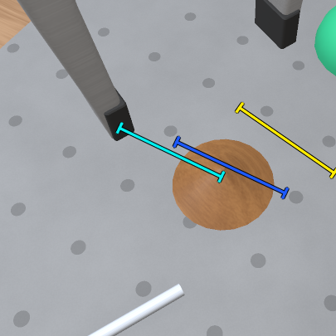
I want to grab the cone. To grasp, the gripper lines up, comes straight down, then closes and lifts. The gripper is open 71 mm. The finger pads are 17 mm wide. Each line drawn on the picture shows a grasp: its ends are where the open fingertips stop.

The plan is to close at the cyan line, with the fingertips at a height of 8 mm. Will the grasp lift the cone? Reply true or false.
false
